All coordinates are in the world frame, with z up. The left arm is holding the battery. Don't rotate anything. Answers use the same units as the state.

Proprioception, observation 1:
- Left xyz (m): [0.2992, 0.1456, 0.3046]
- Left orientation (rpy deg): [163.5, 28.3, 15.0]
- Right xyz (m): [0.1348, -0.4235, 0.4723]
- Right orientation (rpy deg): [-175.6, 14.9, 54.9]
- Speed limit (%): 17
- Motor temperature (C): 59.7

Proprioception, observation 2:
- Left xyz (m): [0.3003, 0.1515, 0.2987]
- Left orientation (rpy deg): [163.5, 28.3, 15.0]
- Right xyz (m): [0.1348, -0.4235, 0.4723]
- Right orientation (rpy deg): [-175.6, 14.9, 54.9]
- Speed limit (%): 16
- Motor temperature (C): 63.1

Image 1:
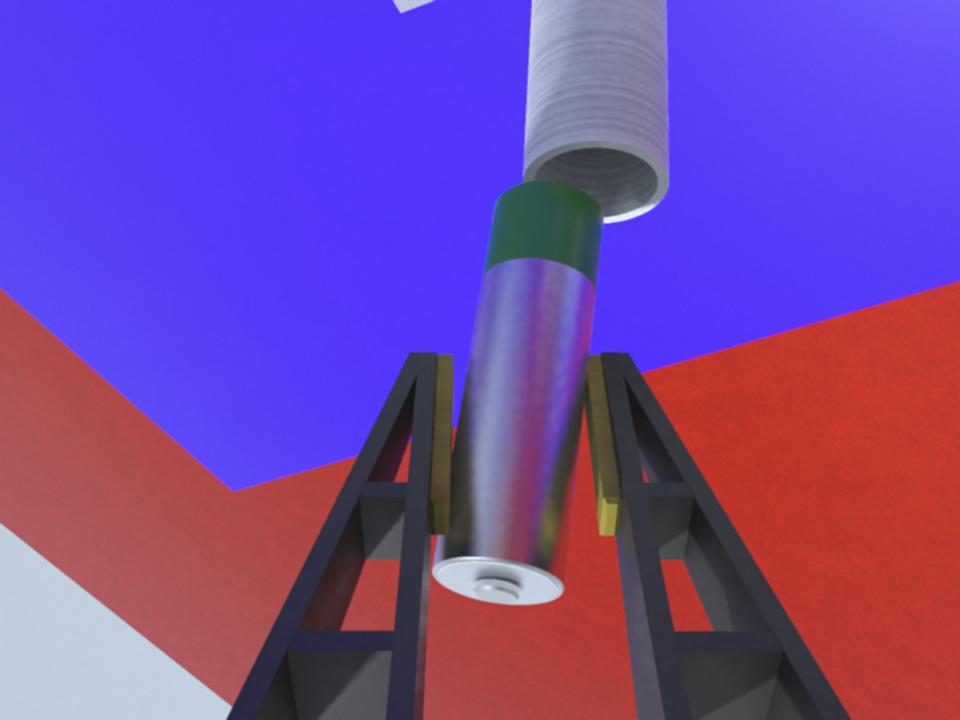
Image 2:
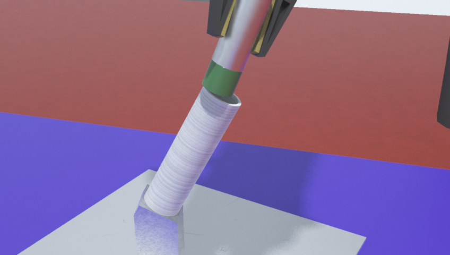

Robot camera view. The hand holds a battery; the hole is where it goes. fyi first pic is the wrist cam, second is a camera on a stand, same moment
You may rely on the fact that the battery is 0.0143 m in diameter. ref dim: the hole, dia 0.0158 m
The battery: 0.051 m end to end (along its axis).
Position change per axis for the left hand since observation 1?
[0.0011, 0.0059, -0.0059]
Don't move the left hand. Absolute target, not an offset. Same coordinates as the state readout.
[0.3003, 0.1515, 0.2987]
